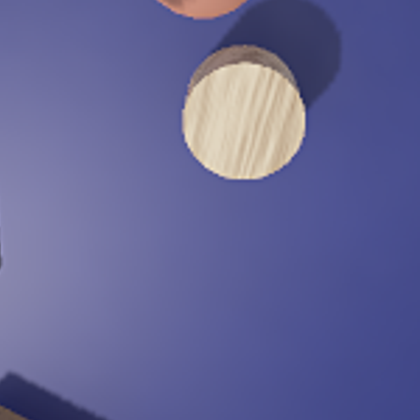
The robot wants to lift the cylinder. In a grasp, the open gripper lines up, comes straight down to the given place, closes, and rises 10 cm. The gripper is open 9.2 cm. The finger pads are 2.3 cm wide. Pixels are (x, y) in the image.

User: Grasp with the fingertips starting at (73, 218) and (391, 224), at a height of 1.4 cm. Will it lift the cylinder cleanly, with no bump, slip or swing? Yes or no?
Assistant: No
